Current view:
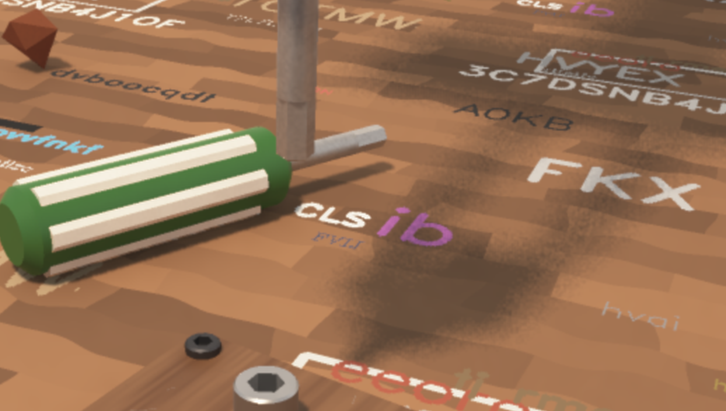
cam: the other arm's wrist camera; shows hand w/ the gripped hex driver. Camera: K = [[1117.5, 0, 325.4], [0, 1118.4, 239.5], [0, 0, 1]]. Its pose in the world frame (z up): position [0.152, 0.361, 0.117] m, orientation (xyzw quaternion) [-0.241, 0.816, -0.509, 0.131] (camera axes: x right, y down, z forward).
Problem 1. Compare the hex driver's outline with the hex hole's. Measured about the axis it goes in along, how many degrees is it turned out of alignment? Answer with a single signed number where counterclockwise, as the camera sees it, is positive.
+7 degrees

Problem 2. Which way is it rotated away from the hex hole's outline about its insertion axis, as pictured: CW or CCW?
CCW

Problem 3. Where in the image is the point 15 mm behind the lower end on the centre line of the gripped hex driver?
(297, 63)

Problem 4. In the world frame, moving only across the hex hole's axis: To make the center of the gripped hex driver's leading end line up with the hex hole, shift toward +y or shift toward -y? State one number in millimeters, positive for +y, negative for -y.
7.3

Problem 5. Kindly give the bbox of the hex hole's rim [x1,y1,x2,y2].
[247, 372, 284, 392]

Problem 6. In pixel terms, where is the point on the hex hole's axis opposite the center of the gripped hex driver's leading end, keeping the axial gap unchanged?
(268, 169)

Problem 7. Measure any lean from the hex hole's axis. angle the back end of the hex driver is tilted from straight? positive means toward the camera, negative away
+2°

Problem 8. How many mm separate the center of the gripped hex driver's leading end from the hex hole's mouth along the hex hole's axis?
38.7 mm

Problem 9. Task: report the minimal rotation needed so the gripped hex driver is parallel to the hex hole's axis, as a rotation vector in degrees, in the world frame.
[2, 1, 0]

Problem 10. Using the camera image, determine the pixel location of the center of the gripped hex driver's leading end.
(295, 154)

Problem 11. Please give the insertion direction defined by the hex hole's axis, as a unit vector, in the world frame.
[0.00, 0.00, -1.00]

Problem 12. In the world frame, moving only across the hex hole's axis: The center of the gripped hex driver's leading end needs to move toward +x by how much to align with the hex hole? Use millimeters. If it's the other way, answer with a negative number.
0.1

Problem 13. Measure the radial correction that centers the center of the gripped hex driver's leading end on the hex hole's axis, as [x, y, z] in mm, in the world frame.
[0.1, 7.3, 0.0]

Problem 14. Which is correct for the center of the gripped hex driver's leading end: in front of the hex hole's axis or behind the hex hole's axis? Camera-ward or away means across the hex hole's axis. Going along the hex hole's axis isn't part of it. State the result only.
Behind

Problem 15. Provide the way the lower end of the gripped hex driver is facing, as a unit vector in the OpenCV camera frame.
[-0.03, 0.88, 0.48]

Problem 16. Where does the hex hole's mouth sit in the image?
(266, 382)

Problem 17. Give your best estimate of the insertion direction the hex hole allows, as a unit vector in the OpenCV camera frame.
[-0.03, 0.89, 0.45]

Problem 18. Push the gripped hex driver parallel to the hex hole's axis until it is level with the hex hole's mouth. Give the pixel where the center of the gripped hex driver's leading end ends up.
(290, 363)
